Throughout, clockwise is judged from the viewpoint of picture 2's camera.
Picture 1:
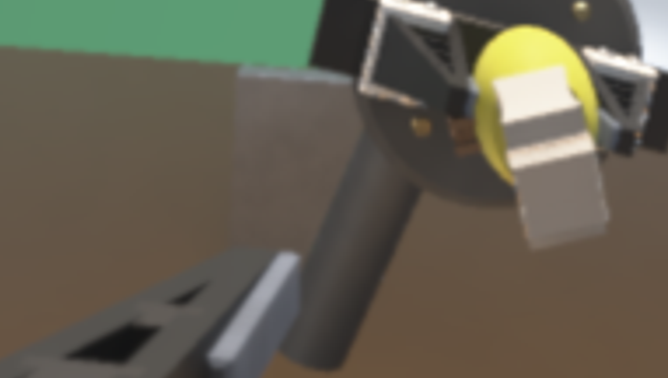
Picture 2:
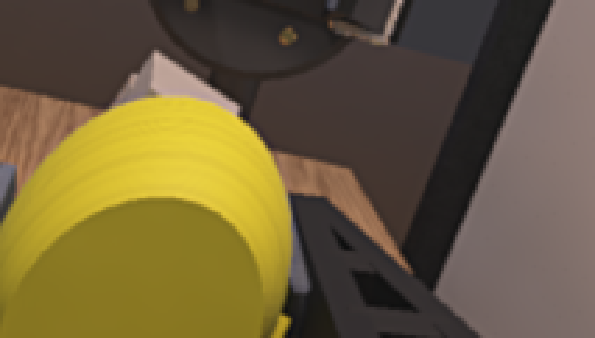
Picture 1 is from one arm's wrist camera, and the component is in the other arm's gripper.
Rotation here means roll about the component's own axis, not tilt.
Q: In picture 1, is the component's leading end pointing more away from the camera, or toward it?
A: Toward
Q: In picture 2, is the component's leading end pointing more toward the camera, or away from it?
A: Away
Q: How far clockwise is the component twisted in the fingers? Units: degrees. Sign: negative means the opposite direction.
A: 28
